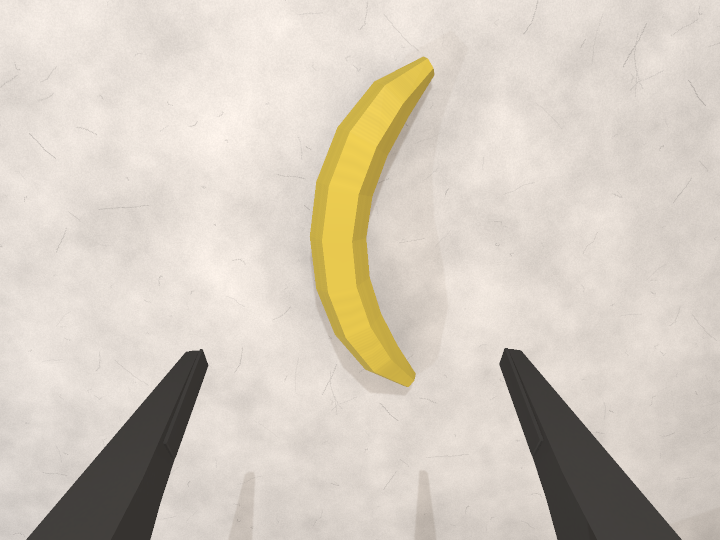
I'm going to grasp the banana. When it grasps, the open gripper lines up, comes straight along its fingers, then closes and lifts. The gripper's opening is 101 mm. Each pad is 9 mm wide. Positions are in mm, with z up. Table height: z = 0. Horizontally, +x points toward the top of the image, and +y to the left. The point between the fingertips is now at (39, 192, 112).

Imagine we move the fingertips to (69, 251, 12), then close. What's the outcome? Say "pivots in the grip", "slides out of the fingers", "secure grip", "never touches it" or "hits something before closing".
hits something before closing

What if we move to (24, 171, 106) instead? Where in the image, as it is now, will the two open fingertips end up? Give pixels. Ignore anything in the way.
(272, 388) and (549, 387)

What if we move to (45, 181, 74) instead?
(262, 305) and (497, 305)

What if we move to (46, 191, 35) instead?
(260, 279) and (452, 279)

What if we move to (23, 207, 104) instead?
(177, 388) and (451, 386)
